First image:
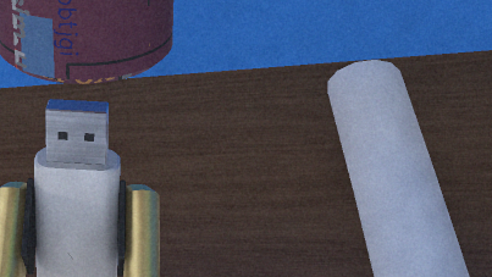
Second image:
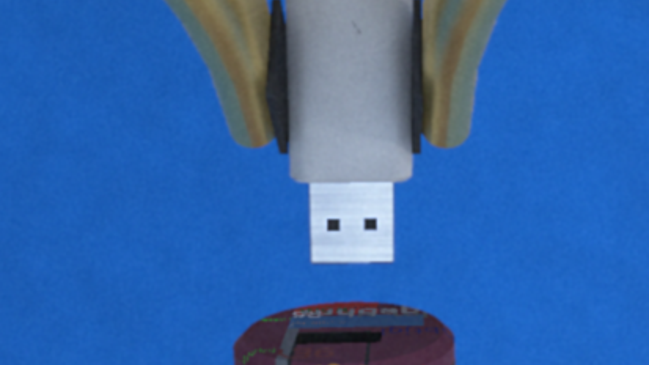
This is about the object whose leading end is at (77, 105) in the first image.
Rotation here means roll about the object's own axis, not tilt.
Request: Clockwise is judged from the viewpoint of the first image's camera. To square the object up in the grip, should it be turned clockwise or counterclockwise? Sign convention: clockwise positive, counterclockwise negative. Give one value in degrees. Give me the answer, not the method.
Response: -4
